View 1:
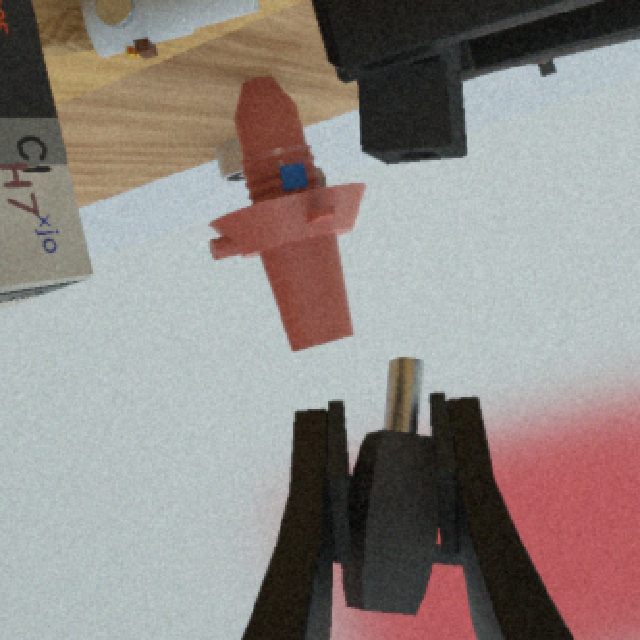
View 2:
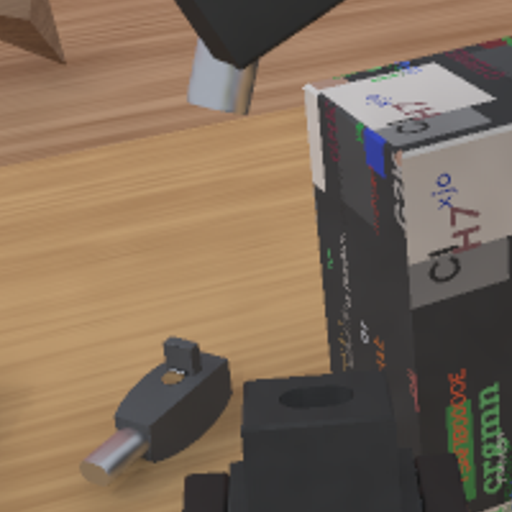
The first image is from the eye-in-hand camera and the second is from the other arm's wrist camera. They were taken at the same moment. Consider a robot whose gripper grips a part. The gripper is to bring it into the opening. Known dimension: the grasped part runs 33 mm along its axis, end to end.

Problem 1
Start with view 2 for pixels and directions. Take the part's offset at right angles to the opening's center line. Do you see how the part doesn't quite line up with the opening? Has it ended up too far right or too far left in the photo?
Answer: It's ended up too far left.
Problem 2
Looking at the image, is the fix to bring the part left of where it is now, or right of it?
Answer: The fix is to bring it right.
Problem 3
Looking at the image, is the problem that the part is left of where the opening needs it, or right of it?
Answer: It's left of it.
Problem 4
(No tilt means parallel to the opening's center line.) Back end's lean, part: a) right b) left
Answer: a
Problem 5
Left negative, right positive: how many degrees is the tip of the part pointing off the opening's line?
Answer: -16°
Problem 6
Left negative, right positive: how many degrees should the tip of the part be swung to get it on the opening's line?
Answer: 16°
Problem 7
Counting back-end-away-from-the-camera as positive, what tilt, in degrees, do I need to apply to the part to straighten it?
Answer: -7 degrees
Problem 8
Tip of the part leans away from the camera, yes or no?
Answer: No
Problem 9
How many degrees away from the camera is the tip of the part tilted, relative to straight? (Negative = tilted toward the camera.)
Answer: -7°
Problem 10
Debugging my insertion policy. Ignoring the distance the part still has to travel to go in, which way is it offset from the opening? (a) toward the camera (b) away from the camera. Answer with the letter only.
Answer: b
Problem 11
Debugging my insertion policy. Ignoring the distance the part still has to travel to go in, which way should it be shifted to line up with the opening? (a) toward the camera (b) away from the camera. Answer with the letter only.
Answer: a
